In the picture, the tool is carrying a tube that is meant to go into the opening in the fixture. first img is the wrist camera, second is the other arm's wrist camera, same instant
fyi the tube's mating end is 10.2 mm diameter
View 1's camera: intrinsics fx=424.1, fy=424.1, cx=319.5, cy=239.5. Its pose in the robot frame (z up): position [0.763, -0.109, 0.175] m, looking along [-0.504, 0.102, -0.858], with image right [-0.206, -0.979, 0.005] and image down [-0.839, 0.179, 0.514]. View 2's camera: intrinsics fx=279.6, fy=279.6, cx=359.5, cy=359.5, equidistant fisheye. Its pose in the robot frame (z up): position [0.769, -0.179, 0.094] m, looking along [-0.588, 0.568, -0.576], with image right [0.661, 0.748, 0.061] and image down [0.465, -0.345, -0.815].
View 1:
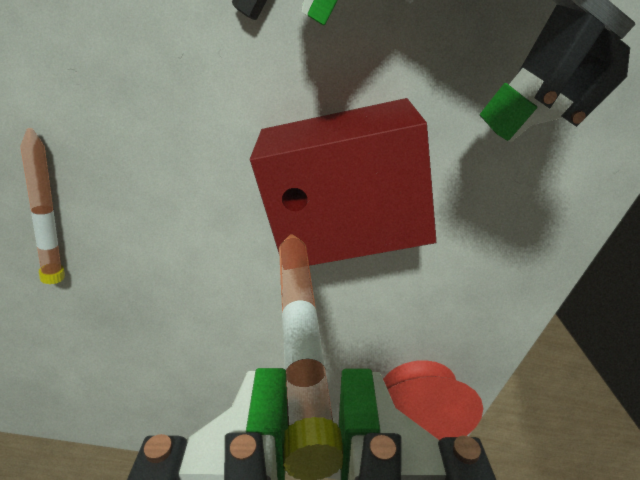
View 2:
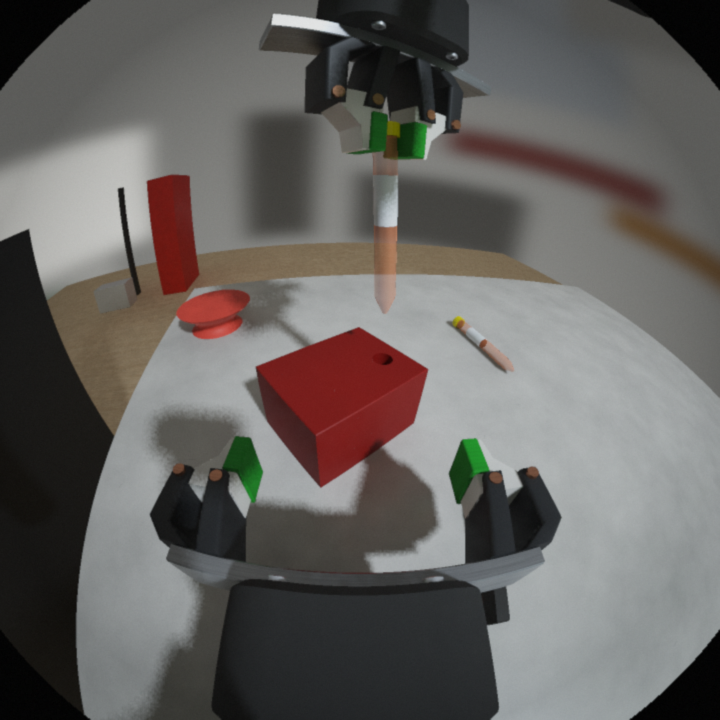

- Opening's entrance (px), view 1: (294, 199)
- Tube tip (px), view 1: (291, 237)
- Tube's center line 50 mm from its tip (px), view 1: (300, 325)
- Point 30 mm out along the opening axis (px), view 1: (291, 234)
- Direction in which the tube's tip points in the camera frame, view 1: [-0.11, -0.51, 0.85]
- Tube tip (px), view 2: (384, 312)
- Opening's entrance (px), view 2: (382, 358)
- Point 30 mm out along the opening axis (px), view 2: (388, 309)
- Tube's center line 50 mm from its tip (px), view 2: (385, 214)
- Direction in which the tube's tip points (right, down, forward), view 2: [0.03, 0.79, 0.62]
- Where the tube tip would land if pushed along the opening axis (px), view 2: (379, 355)
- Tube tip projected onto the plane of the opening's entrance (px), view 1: (294, 206)

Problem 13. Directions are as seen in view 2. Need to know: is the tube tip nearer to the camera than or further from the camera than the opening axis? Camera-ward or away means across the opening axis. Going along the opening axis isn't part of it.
Further

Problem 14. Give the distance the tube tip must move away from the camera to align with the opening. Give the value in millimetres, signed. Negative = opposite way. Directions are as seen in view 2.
-2.8

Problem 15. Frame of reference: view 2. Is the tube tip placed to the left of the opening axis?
Yes

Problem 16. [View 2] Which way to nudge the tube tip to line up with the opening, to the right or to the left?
Right

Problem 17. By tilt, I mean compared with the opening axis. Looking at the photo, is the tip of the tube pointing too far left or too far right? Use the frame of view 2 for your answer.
It's pointing too far right.

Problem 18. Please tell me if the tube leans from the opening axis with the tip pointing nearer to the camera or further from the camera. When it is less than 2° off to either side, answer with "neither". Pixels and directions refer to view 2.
Further

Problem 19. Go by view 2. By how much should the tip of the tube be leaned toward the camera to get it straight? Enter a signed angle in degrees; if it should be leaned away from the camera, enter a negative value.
4°
